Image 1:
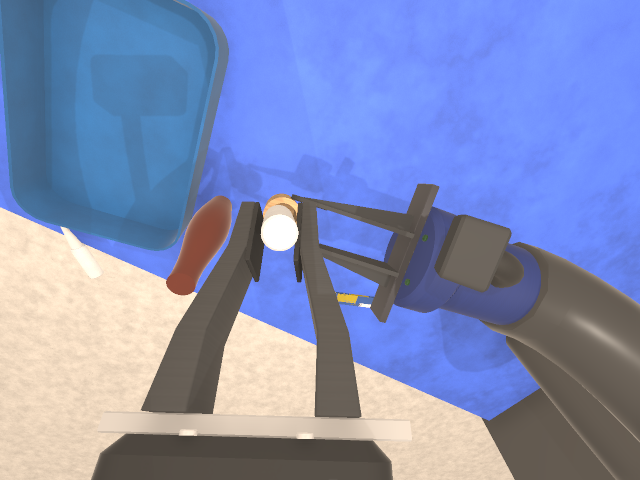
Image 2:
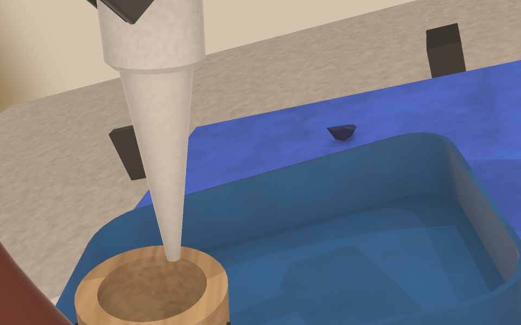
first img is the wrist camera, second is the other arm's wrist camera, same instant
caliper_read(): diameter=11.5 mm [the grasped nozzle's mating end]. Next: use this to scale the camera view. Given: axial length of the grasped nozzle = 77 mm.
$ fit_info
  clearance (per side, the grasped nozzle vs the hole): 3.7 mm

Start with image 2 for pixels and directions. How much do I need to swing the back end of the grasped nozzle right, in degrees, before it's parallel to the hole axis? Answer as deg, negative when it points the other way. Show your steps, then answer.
Tip at (173, 258)
30 mm back along its center line: (159, 98)
If it were straight, that would be at (159, 97)
The difference has a component of 0.1 px right
At about 6.44 px/mm, that's 0.1 / 6.44 = 0.0 mm
Its back end leans asin(0.0 / 30) = 0° that way
Answer: 0
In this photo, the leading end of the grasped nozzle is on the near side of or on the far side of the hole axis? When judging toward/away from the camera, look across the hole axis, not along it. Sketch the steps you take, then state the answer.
Tip at (173, 258), hole at (152, 286)
Gap along the axis ≈ 3.0 mm
Pushed straight in, it lands at (174, 271)
Its miss has a component of 11.2 px to the far side
Scale that way ≈ 3.28 px/mm
Offset = 11.2 / 3.28 = 3.4 mm
Answer: far side
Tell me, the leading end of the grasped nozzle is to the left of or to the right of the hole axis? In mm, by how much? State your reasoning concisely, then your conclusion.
Tip at (173, 258), hole at (152, 286)
Gap along the axis ≈ 3.0 mm
Pushed straight in, it lands at (174, 271)
Its miss has a component of 23.1 px right
Scale that way ≈ 5.71 px/mm
Offset = 23.1 / 5.71 = 4.0 mm
Answer: right, 4.0 mm
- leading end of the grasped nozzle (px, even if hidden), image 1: (278, 211)
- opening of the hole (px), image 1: (282, 217)
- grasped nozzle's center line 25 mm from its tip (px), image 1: (278, 216)
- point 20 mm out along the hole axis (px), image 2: (141, 183)
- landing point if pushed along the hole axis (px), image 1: (278, 210)
